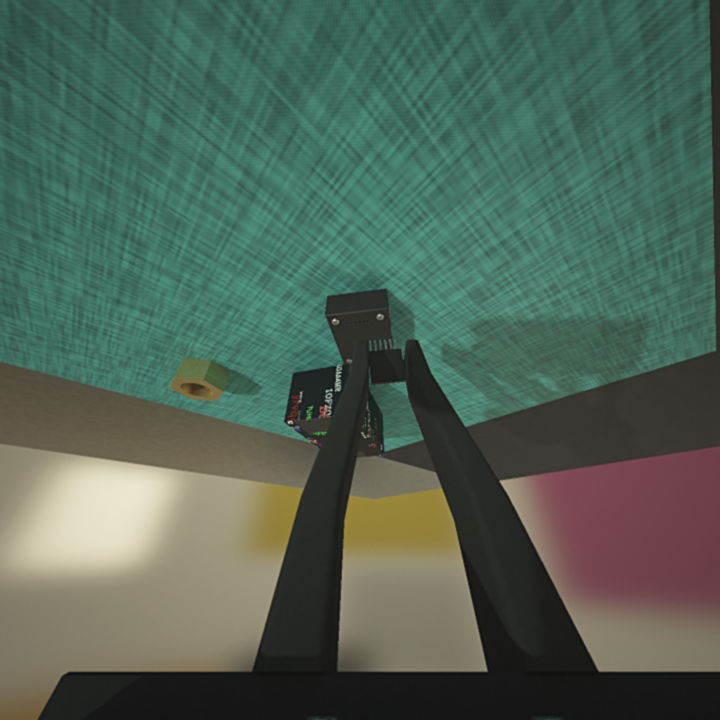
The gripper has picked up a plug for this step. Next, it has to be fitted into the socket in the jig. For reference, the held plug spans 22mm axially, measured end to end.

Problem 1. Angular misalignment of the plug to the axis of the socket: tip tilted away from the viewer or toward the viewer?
Toward
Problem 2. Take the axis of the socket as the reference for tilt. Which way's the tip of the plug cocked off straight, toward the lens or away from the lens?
Toward
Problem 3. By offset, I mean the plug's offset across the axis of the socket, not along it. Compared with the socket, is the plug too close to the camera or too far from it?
Too close
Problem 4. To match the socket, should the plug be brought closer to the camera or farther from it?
Farther
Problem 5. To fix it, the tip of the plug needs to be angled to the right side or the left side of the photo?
It needs to be angled to the right side.
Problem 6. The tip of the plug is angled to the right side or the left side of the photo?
It is angled to the left side.
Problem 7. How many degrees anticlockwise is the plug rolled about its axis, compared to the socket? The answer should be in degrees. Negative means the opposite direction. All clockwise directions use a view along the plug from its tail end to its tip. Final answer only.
-9
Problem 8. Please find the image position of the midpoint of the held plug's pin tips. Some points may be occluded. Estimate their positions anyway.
x=382, y=340
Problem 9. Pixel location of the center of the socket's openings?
x=357, y=322
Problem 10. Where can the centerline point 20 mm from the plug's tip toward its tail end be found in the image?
x=388, y=377
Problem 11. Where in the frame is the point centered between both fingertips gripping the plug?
x=386, y=354
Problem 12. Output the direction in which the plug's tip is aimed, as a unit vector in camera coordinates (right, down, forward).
[-0.11, -0.91, 0.40]
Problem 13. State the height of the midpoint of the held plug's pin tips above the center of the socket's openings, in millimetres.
31 mm
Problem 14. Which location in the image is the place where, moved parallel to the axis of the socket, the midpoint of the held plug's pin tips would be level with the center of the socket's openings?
x=380, y=298
